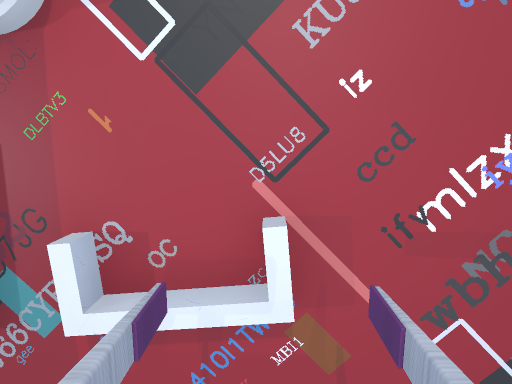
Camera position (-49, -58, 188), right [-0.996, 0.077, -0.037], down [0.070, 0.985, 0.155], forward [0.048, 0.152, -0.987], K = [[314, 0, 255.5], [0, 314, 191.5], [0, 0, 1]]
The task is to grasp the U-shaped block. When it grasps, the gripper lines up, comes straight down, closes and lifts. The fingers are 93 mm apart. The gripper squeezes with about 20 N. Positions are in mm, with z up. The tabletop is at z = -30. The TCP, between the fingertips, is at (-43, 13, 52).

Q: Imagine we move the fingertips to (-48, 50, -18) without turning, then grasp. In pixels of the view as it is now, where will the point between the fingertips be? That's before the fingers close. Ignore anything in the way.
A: (277, 297)

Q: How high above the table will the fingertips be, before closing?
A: 12 mm

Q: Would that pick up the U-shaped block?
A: No.
